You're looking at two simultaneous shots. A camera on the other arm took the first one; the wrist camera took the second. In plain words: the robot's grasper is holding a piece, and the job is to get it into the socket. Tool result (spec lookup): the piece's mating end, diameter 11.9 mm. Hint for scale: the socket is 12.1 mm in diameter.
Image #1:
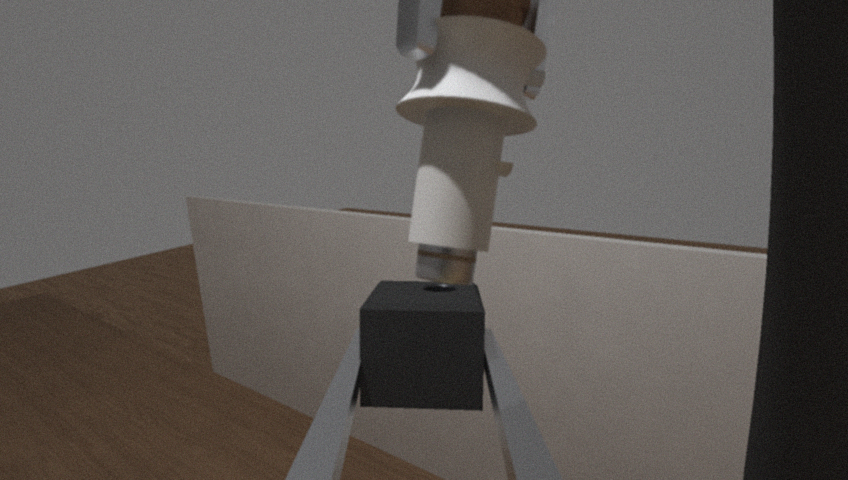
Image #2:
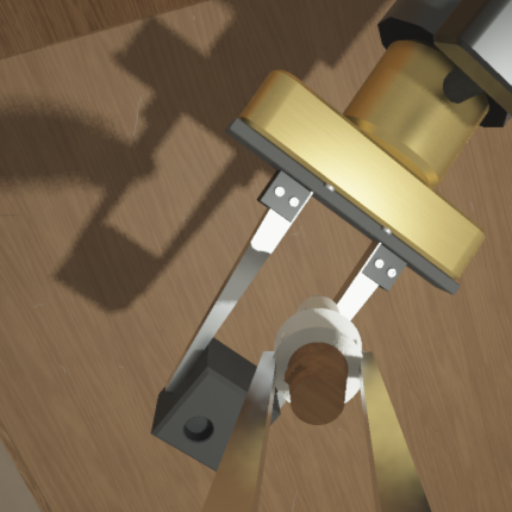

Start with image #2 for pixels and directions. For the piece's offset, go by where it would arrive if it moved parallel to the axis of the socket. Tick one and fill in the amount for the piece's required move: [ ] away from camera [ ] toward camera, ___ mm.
Away from camera, 55.7 mm

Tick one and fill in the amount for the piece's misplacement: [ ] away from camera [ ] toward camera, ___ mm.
Toward camera, 55.7 mm

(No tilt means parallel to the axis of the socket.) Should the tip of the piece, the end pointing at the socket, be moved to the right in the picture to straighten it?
No

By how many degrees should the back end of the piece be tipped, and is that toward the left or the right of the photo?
10°, toward the right.

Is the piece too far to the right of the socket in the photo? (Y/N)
Y

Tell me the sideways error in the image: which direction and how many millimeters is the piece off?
Right, 53.2 mm

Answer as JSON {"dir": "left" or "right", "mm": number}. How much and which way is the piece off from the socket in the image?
{"dir": "right", "mm": 53.2}
